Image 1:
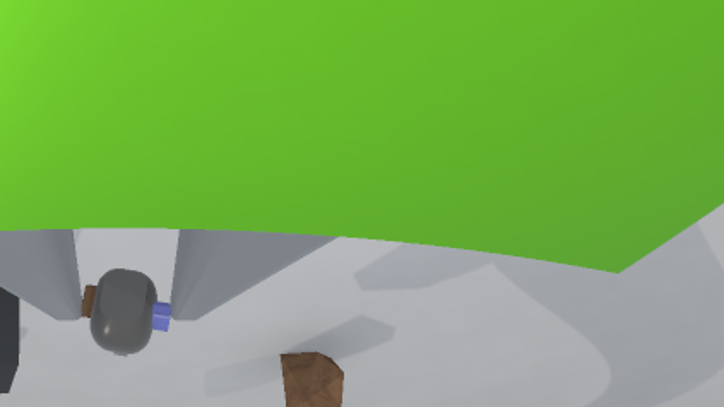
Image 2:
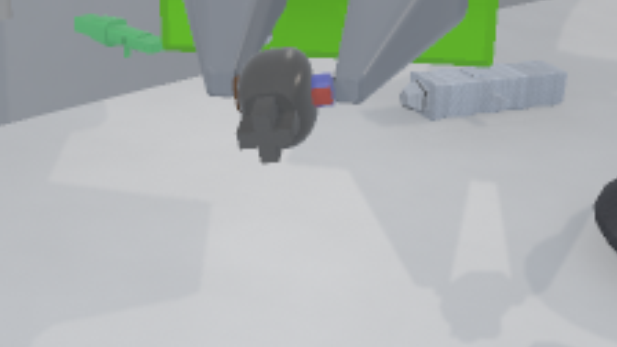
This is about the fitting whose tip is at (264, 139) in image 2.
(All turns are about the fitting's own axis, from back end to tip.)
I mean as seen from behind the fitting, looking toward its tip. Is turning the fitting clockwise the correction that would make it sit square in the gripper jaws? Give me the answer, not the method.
no
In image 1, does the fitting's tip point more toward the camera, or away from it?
away
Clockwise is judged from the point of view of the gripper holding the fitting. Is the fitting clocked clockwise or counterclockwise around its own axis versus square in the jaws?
clockwise
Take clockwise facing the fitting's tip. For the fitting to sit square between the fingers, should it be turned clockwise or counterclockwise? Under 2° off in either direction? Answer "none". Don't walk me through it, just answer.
clockwise
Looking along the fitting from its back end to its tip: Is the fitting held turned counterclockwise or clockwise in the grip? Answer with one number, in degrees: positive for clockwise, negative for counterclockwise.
+10
